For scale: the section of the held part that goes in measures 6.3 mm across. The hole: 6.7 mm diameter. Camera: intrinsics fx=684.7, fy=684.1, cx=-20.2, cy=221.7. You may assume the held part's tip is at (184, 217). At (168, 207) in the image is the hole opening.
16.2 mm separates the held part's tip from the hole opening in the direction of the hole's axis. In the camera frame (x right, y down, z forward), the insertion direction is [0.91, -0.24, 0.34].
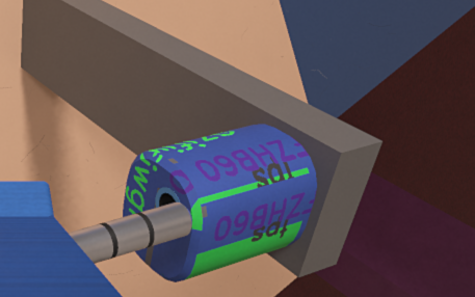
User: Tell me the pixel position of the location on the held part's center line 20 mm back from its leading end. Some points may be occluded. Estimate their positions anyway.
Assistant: (90, 245)
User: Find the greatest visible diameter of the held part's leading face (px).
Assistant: 24 px
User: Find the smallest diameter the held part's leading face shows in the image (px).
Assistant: 15 px
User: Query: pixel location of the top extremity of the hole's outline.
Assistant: (163, 193)
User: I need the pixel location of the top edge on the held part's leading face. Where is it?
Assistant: (180, 206)
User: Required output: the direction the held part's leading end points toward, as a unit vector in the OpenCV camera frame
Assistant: [0.91, -0.24, 0.34]
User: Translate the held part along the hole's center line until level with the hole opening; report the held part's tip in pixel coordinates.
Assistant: (252, 197)
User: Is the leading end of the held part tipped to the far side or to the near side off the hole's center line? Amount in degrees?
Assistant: 0°
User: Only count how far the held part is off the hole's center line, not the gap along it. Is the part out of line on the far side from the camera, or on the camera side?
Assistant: On the camera side, 26.6 mm.
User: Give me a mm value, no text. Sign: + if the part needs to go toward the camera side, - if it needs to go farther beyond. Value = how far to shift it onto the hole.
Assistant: -26.6
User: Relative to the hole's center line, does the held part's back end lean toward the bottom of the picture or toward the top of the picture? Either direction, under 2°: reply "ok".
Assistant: ok
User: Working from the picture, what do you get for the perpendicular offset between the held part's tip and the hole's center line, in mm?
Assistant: 26.7 mm
